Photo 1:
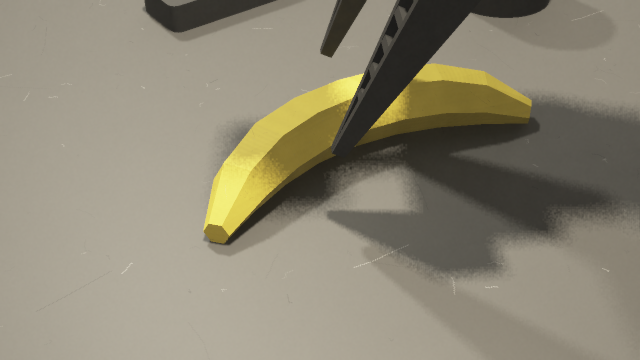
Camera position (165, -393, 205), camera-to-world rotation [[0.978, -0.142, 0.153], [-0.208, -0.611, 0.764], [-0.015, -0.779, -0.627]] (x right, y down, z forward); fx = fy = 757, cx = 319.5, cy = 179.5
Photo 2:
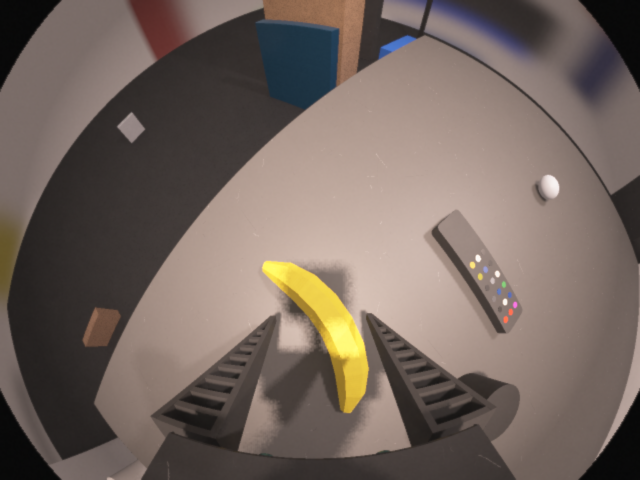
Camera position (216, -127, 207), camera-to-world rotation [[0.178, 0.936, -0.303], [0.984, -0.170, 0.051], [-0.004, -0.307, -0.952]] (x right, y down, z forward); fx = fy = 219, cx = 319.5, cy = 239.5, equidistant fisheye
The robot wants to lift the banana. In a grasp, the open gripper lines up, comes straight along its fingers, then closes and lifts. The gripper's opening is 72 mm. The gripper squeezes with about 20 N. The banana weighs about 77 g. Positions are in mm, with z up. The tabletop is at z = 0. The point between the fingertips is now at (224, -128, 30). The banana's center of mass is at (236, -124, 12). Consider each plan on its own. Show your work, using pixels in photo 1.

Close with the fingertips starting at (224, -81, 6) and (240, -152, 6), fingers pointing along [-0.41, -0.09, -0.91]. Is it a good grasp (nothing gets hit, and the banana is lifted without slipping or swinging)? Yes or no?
Open fingertips: (311, 89) and (380, 171)
Their height above the table: 6 mm
Way in: clear.
The fingers overlap it by 24 mm from their tips.
Width at the pads: 30 mm
Once gripped, the pads press on it about 5° from head-on.
Weight: about 77 g
Center of mass: (356, 123)
The pads can hold that.
Answer: Yes

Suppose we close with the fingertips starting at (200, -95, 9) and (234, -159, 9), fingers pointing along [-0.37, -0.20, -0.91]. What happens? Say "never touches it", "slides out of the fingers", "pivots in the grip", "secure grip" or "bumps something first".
Open fingertips: (266, 105) and (371, 178)
Their height above the table: 9 mm
Way in: clear.
The fingers overlap it by 21 mm from their tips.
Width at the pads: 30 mm
Once gripped, the pads press on it head-on.
Weight: about 77 g
Center of mass: (356, 123)
The pads can hold that.
Answer: secure grip
